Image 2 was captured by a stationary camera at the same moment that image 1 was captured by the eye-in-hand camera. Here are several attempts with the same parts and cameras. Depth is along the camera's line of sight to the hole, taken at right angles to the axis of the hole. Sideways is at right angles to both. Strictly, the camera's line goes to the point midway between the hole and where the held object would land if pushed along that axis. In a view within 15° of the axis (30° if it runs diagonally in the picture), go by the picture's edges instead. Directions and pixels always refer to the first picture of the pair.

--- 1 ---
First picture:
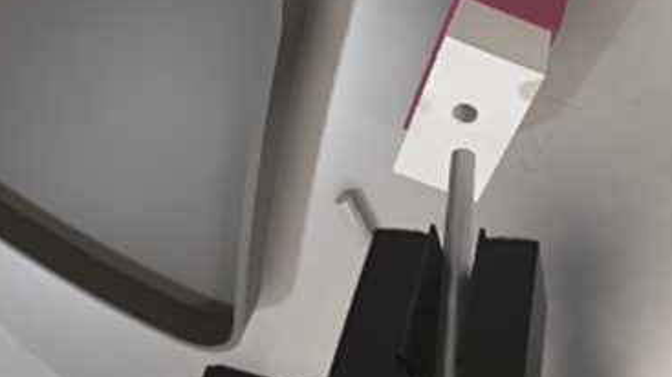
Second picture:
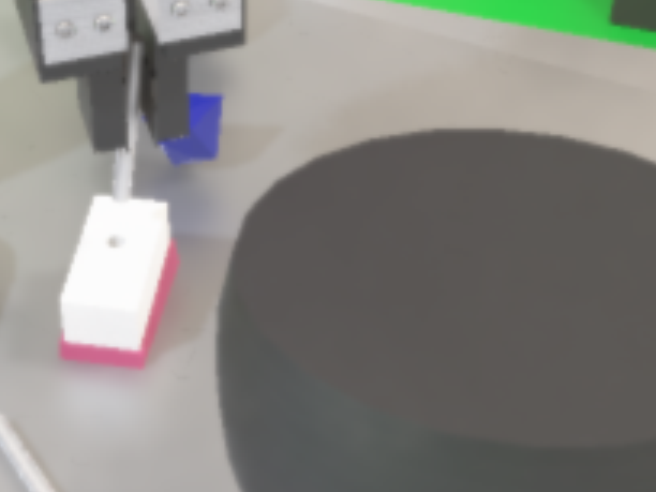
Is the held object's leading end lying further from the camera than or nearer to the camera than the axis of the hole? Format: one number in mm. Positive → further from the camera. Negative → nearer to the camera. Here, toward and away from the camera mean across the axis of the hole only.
-1.8
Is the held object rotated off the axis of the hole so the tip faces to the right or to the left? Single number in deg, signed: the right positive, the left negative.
-7
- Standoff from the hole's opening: 12.0 mm

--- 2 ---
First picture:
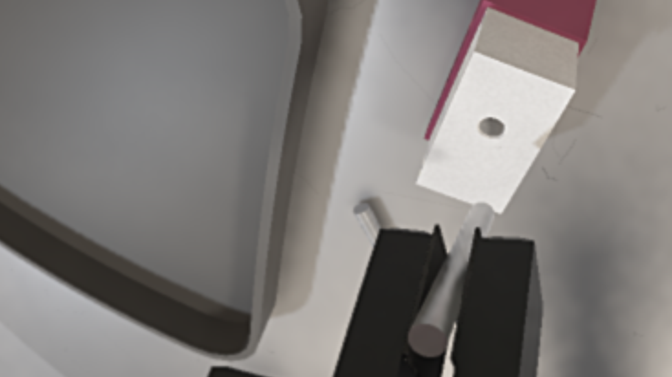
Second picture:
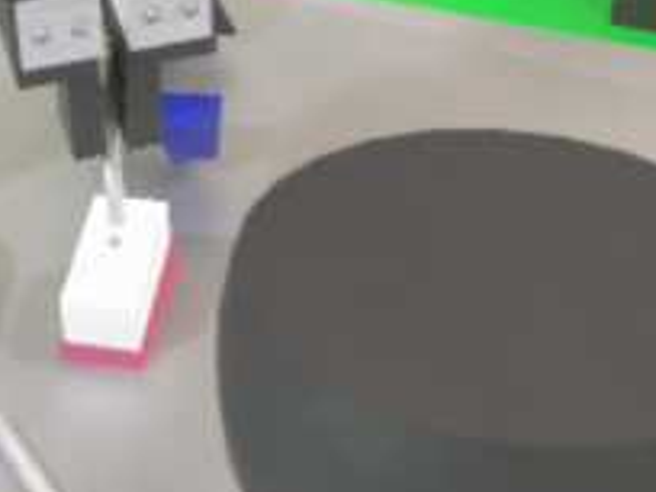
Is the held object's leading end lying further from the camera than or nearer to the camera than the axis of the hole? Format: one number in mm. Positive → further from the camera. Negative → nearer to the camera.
8.3
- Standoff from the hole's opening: 12.4 mm

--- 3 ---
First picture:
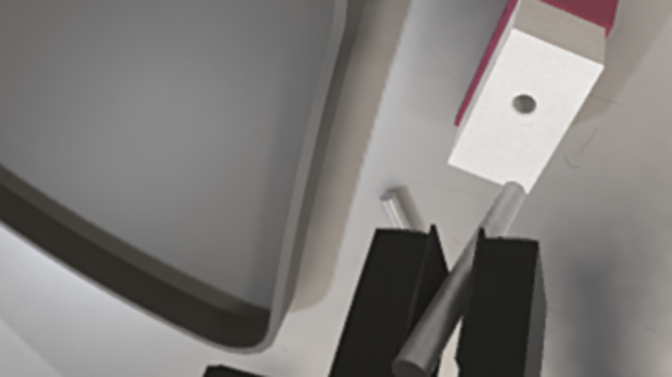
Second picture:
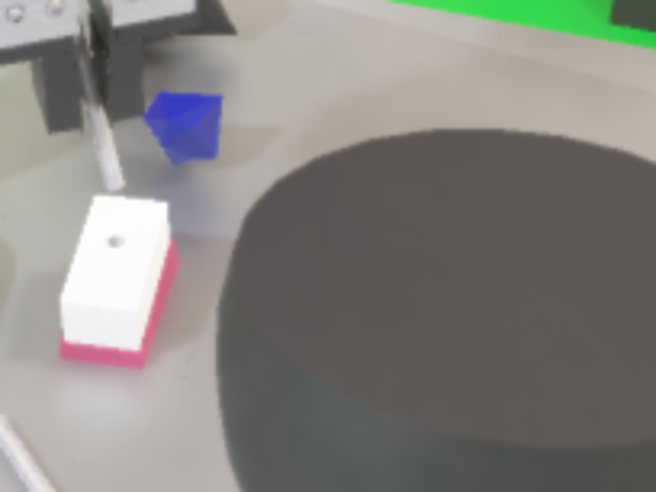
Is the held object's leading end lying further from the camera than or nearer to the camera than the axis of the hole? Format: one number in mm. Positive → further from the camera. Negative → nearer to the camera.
3.0
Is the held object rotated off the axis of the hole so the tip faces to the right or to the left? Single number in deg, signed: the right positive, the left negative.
10
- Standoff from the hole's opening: 19.8 mm

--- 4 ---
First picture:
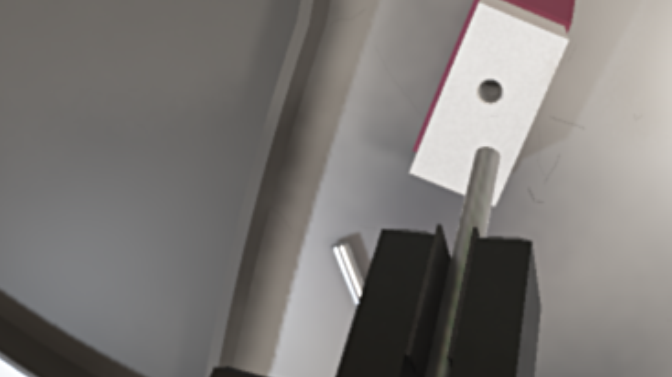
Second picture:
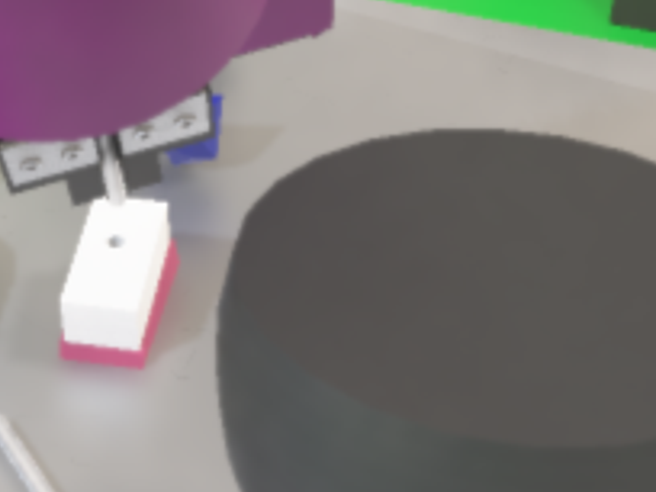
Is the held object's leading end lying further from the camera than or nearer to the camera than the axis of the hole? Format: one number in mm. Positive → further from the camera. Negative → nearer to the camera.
5.3
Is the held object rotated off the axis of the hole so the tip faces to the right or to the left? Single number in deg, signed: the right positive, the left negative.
3
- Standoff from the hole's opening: 17.8 mm

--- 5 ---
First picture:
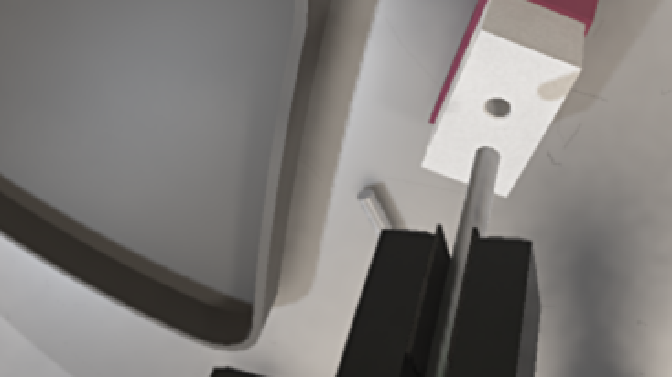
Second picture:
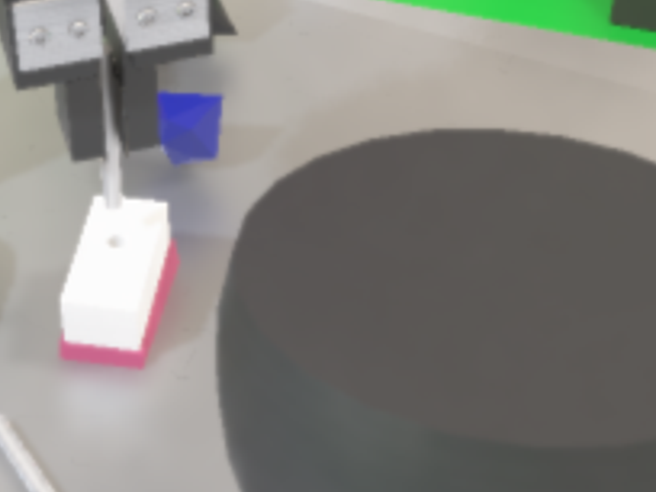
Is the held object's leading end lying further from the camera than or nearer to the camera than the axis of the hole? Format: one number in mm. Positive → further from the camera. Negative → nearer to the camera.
0.0
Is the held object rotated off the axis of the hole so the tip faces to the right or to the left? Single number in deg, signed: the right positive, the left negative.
0
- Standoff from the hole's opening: 11.4 mm

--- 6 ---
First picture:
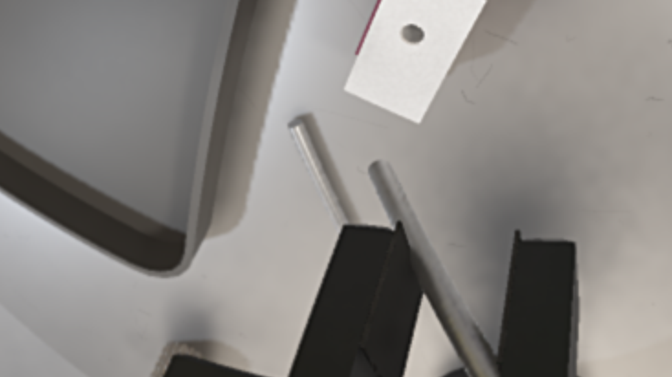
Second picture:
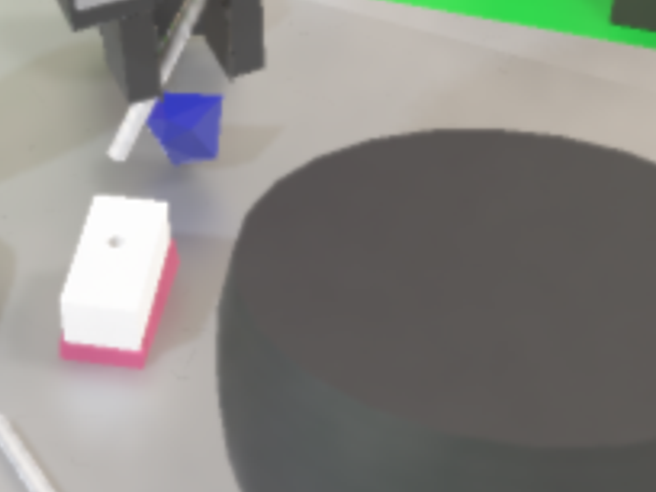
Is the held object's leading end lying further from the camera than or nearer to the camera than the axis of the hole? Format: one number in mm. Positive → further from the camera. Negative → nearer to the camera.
4.9
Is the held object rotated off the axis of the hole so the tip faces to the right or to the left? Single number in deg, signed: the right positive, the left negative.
-26
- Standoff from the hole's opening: 30.7 mm
